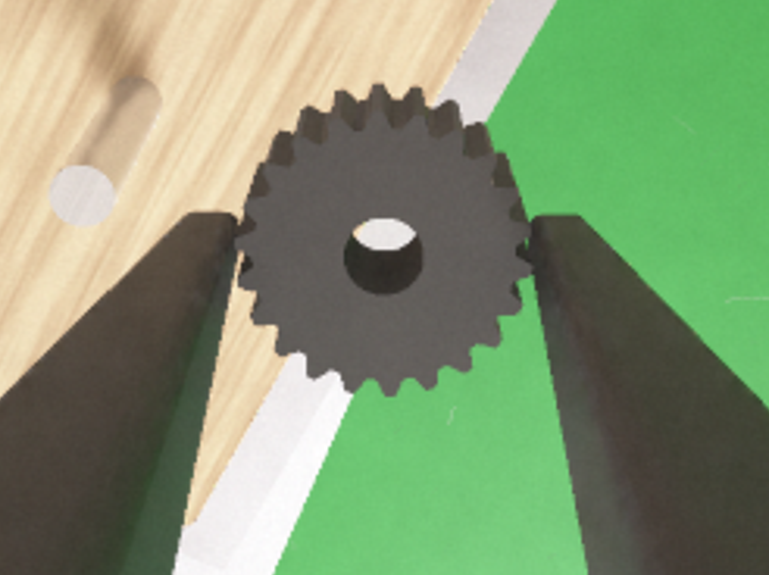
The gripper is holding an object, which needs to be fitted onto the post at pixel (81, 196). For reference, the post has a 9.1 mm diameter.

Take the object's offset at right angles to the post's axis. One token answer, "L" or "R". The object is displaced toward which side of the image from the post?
R
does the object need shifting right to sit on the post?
no
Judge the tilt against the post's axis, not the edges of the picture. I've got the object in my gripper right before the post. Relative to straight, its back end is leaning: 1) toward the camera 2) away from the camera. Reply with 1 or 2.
1
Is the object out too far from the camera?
No
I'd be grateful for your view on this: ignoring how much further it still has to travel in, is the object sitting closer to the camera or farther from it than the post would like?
closer
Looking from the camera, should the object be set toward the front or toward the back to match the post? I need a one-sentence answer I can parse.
It should be set toward the back.
